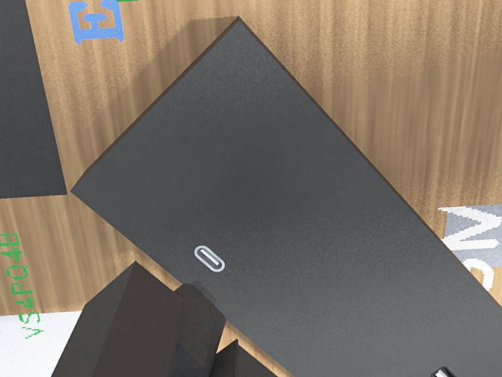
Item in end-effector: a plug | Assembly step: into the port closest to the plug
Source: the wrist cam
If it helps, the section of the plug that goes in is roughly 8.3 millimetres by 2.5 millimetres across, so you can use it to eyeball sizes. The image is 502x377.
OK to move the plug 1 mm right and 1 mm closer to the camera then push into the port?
No. Tilt the plug's rear end 10° right, pivoting on its leading end. Then make that move, and slide it straight in.
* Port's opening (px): (209, 258)
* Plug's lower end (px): (204, 292)
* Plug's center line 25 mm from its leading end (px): (177, 357)
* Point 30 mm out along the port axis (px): (203, 328)
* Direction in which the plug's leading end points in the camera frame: [0.14, -0.35, 0.93]
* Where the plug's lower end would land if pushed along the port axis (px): (207, 260)
